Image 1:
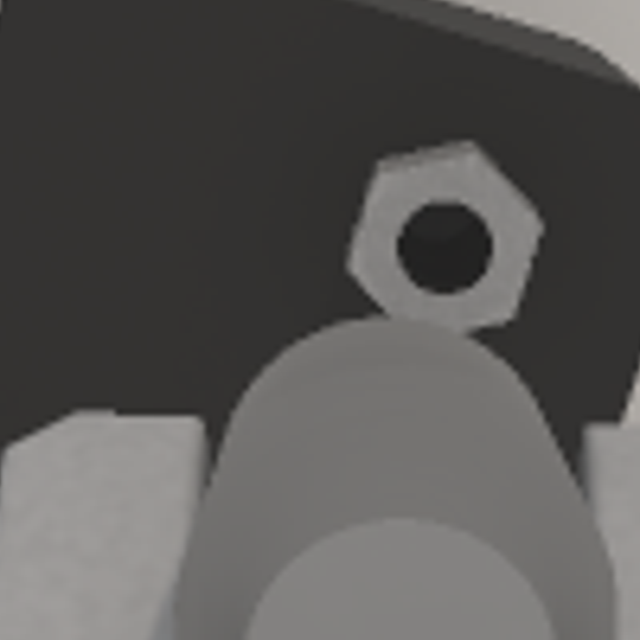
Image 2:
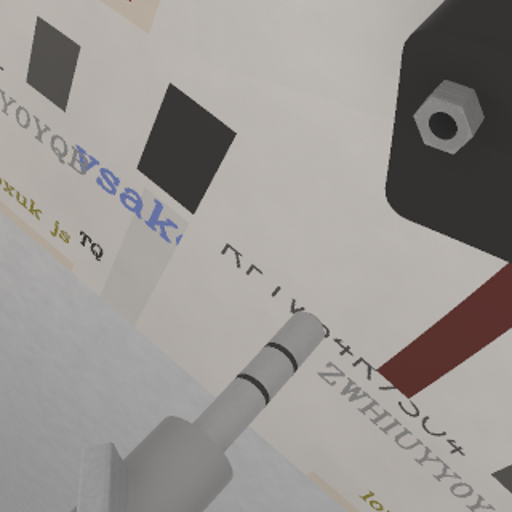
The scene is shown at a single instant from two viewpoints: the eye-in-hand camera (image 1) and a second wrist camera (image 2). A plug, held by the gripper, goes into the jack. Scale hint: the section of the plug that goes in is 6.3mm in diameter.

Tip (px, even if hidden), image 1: [381, 392]
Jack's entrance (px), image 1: [445, 247]
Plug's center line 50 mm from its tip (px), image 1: [393, 575]
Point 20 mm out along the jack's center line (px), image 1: [452, 289]
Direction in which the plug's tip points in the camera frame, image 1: [0.01, 0.13, 0.99]
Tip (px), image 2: [311, 323]
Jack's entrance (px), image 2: [442, 125]
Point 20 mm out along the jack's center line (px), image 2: [410, 170]
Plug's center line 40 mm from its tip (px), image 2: [150, 498]
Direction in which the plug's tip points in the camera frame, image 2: [0.68, -0.59, 0.43]
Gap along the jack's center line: 62.1 mm
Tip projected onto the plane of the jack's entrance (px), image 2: [441, 144]
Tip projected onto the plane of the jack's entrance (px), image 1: [379, 233]
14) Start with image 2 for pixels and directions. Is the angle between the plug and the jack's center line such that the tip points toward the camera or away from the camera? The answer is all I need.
Toward
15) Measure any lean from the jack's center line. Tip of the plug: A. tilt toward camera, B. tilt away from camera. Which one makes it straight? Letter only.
B
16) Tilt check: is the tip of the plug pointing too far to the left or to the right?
right
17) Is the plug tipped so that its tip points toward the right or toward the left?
Its tip points toward the right.
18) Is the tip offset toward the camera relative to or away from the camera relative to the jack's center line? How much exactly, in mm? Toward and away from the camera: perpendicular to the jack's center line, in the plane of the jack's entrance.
Away, 4.3 mm
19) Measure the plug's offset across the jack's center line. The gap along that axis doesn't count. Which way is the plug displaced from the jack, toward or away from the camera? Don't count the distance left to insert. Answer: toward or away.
away
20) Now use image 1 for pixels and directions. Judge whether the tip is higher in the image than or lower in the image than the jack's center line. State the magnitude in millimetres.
Higher, 1.1 mm
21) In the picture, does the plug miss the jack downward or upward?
It misses upward in the picture.
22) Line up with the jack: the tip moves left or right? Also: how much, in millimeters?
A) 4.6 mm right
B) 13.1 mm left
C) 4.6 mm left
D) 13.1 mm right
A
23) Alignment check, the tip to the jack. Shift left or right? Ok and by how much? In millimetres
Right, 4.6 mm
